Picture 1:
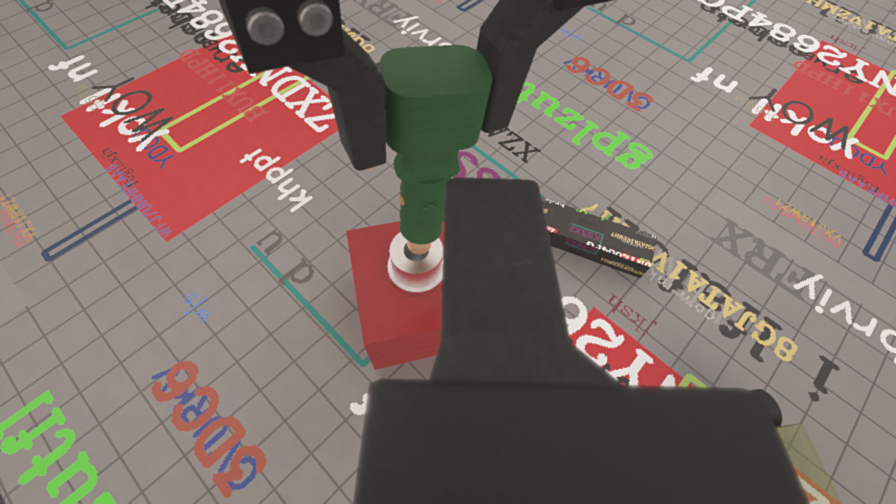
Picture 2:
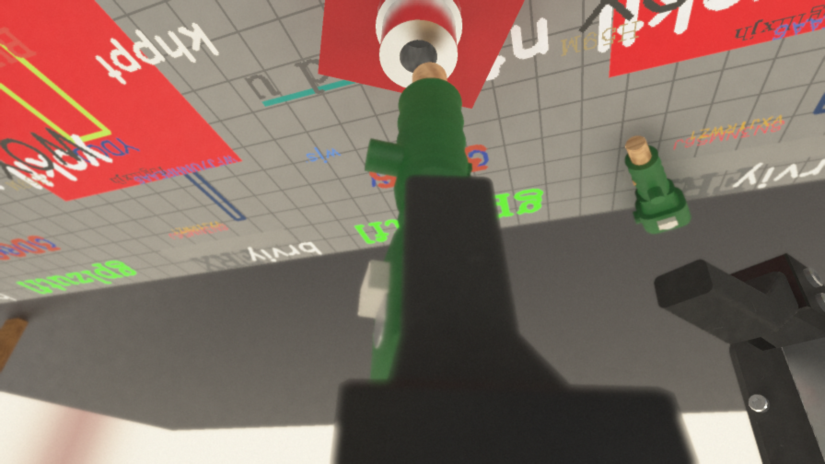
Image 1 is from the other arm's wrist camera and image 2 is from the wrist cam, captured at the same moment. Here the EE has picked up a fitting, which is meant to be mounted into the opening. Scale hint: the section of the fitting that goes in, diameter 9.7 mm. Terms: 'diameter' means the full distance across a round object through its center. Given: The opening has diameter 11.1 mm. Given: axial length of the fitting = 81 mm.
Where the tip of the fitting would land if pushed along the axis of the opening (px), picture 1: (419, 255)
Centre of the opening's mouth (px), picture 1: (416, 249)
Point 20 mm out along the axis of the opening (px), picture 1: (414, 224)
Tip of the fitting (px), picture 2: (429, 77)
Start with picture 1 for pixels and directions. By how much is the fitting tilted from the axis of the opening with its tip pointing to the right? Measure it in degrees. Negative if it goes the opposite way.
-4
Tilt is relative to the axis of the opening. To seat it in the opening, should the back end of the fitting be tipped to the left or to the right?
left
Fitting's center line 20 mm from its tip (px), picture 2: (430, 122)
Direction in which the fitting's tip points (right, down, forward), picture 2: [0.02, -0.78, 0.63]
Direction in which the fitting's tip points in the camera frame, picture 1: [-0.11, 0.51, 0.85]
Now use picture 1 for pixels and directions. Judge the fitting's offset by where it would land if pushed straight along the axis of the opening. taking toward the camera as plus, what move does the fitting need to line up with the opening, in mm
-2.9 mm
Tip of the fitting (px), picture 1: (419, 244)
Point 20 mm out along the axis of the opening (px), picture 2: (417, 103)
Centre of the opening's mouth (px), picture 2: (418, 57)
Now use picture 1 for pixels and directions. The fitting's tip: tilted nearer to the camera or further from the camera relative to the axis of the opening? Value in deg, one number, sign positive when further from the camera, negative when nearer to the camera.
-2
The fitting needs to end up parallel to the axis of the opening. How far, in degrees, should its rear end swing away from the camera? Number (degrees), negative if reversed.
-2
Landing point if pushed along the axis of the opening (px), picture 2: (429, 57)
